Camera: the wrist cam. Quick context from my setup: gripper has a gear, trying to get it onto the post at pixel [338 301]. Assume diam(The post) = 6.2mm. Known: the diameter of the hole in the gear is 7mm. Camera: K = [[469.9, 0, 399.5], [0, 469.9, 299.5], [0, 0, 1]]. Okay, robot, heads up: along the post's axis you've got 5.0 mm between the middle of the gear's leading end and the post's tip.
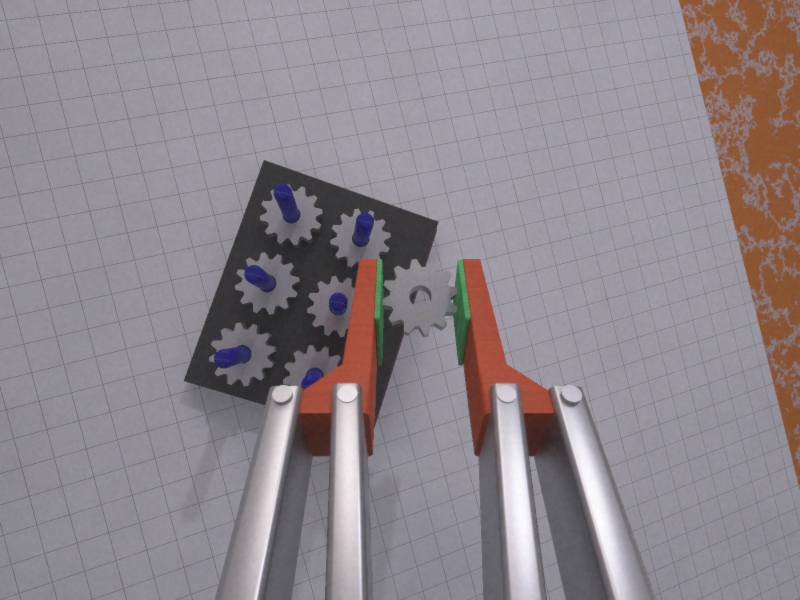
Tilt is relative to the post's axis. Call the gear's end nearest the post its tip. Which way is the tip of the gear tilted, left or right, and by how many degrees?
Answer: Right, 8 degrees
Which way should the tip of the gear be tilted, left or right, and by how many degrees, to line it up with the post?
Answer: Left, 8 degrees
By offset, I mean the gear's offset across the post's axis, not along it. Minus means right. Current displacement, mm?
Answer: -26.4 mm
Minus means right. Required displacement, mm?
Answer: 26.4 mm
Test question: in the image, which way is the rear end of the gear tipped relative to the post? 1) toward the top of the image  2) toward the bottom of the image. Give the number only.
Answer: 1
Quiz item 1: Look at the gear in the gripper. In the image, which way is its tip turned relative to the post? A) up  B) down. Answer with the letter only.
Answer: B
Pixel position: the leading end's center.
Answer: [419, 300]
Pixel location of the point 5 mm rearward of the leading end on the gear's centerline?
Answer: [420, 297]
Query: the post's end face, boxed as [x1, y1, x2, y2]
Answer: [332, 295, 344, 307]
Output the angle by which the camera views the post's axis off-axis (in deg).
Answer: 4 degrees
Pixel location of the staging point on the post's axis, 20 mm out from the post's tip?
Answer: [338, 297]
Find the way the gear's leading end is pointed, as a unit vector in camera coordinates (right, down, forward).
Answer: [0.00, 0.20, 0.98]
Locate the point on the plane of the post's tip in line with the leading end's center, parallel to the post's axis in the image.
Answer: [416, 301]
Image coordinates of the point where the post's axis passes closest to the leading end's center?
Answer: [338, 300]
